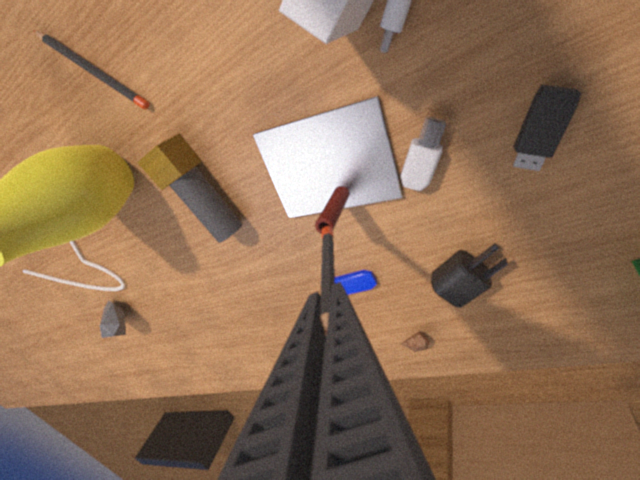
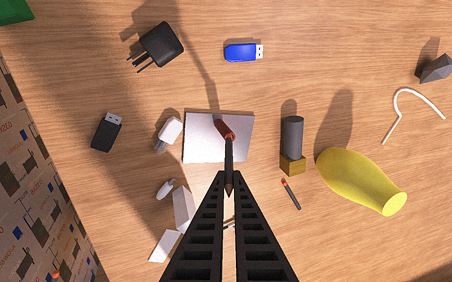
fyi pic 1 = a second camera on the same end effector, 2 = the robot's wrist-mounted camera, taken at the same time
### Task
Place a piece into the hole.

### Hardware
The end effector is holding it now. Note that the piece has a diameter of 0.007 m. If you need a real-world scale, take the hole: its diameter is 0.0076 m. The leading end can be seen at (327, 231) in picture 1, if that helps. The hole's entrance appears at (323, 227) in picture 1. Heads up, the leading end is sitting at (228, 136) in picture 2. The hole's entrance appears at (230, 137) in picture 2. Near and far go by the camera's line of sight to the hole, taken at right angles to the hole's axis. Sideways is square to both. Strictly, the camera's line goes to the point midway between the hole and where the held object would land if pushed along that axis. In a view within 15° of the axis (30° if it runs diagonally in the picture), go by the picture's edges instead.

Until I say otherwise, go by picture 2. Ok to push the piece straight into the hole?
Not yet. Tilt the piece's back end 18° right, pivoting on its leading end. Shift the piece 2 mm right and 2 mm toward the bottom of the picture. Then push it straight in.
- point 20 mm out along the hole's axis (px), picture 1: (314, 246)
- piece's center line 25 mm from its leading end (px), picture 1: (327, 251)
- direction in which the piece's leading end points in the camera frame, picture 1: [0.02, -0.45, 0.89]
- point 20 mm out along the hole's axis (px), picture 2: (236, 145)
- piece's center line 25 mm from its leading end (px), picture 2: (228, 147)
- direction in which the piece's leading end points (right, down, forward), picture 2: [0.02, -0.45, 0.89]
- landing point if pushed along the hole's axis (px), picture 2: (228, 135)
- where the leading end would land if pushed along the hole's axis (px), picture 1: (328, 229)

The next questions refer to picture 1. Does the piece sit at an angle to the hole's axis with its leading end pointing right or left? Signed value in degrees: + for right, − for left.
-11
